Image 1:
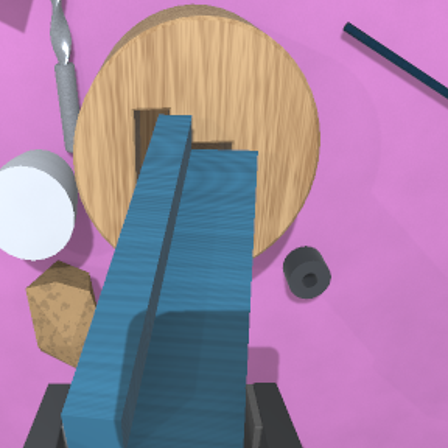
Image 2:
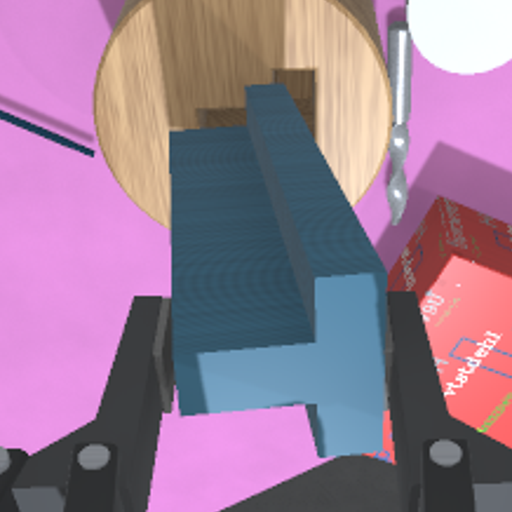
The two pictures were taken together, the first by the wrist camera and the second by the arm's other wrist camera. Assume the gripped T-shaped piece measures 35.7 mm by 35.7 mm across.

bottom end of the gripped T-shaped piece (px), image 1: [207, 165]
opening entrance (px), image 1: [183, 162]
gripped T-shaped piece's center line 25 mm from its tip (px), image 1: [201, 200]
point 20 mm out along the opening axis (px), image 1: [184, 178]
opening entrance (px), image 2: [257, 128]
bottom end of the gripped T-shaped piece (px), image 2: [228, 146]
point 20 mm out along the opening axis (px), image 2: [255, 158]
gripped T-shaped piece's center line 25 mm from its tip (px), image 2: [234, 170]
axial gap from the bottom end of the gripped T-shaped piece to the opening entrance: 9.2 mm
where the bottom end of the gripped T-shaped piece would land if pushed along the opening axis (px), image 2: [230, 132]
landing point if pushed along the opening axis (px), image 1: [205, 159]

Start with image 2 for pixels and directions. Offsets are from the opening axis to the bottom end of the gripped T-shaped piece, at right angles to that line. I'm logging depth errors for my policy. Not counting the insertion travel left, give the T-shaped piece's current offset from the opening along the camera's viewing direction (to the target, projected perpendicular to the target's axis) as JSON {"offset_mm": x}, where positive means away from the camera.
{"offset_mm": 2.4}

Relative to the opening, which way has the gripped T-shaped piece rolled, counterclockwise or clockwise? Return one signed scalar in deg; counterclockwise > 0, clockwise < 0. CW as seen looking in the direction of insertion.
-0.2

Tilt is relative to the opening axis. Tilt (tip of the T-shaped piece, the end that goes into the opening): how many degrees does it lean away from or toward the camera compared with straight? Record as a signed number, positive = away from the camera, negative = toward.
11.7°

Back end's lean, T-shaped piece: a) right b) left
a

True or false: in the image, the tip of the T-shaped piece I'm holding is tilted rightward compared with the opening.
False
